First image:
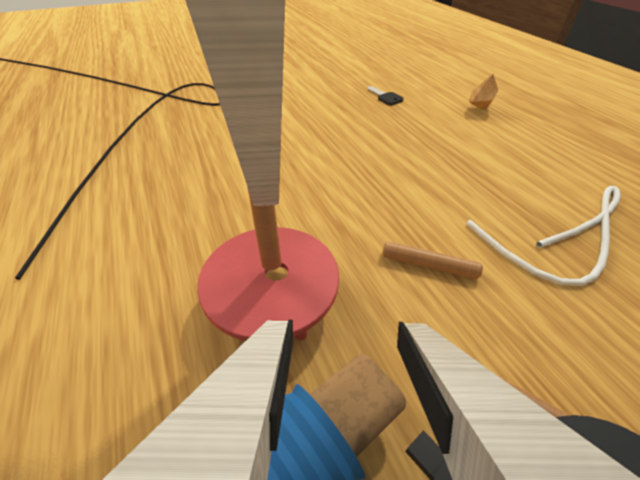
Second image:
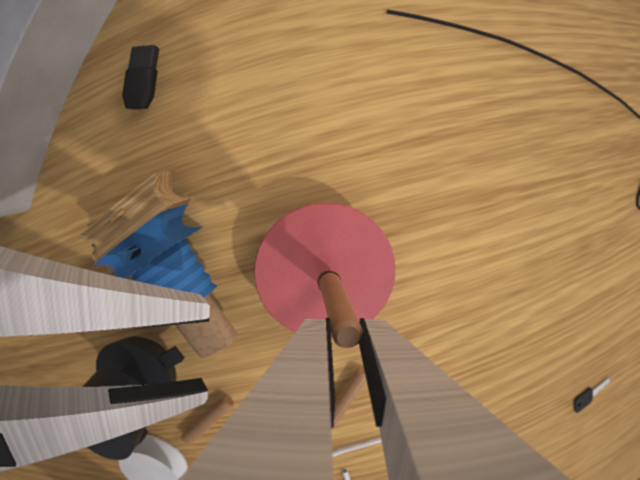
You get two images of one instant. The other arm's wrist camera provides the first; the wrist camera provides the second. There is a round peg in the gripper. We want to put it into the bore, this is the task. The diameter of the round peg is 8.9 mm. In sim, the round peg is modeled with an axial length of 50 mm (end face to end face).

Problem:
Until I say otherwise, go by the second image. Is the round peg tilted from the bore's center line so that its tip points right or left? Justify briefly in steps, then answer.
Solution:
Tip at [329, 282]
30 mm back along its center line: [339, 309]
If it were straight, that would be at [335, 310]
The difference has a component of 3.8 px right
At about 2.98 px/mm, that's 3.8 / 2.98 = 1.3 mm
Its tail end leans asin(1.3 / 30) = 2° that way, so its tip points left
So: Left

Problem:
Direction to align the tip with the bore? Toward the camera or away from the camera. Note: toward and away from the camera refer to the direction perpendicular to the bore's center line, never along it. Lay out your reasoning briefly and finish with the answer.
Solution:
The second image: tip at [329, 282], bore at [329, 282]
The first image: tip at [271, 264], bore at [276, 271]
Let g be the gap along the axis, d the offset away from the second image's camera, and s the offset to the right in the second image
s ≈ 0.4 mm
In the second image it looks 0.0 mm out along the axis: 0.33 g + 0.95 d = 0.0
In the first image it looks 3.1 mm out along the axis: 0.64 g + 0.12 d + 0.76 s = 3.1
Solving: g = 4.7 mm, d = -1.6 mm
So: Away

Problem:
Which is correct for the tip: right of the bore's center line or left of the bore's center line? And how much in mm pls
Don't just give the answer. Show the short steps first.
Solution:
Tip at [329, 282], bore at [329, 282]
Gap along the axis ≈ 4.8 mm
Pushed straight in, it lands at [329, 278]
Its miss has a component of 0.8 px right
Scale that way ≈ 2.31 px/mm
Offset = 0.8 / 2.31 = 0.3 mm
So: Right, 0.3 mm
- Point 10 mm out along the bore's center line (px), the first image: [274, 256]
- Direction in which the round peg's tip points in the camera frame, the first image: [0.01, 0.73, 0.68]
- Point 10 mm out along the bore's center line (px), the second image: [330, 290]
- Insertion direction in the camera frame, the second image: [-0.04, -0.20, 0.98]
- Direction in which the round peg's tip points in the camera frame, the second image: [-0.08, -0.19, 0.98]
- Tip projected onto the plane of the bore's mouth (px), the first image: [272, 271]

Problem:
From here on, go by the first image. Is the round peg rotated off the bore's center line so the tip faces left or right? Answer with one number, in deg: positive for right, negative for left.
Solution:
0
